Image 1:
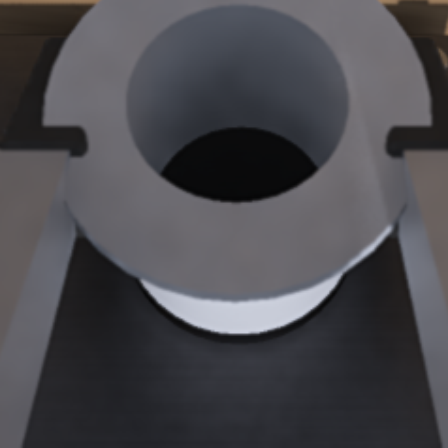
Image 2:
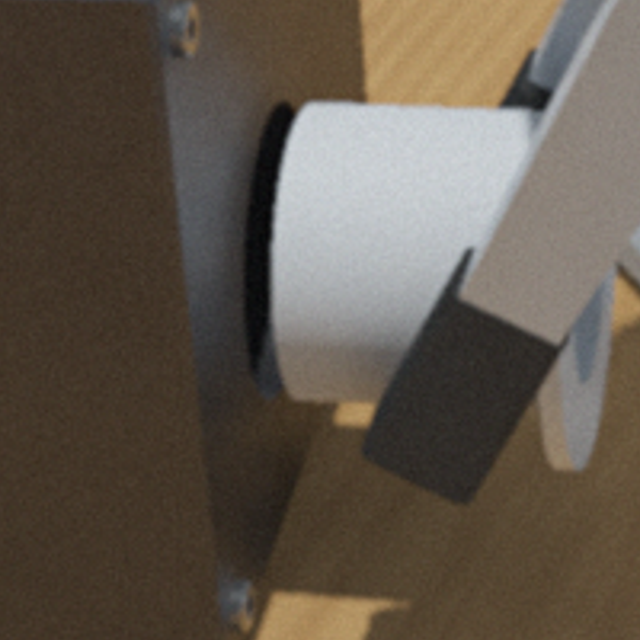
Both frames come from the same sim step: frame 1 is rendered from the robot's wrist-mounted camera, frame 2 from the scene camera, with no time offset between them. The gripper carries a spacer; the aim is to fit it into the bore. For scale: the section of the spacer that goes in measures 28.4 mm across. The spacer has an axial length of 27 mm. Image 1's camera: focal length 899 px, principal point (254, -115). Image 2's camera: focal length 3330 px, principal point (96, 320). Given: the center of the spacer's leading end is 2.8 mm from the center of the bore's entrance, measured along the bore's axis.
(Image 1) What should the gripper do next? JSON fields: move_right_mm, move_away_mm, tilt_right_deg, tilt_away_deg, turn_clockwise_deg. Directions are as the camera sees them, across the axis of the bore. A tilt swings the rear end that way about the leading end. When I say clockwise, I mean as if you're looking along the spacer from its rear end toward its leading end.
{"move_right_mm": 0.0, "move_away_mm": 0.0, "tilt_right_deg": 0, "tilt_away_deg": 0, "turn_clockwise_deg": 0}
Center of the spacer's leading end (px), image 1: (240, 209)
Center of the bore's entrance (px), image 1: (240, 219)
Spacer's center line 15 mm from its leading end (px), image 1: (238, 152)
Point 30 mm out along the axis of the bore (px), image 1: (237, 95)
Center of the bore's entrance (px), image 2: (277, 250)
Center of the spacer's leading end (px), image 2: (306, 252)
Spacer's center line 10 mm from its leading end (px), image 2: (409, 257)
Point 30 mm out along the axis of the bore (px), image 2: (591, 265)
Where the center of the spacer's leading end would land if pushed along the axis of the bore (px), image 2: (277, 250)
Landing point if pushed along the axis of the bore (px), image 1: (240, 219)
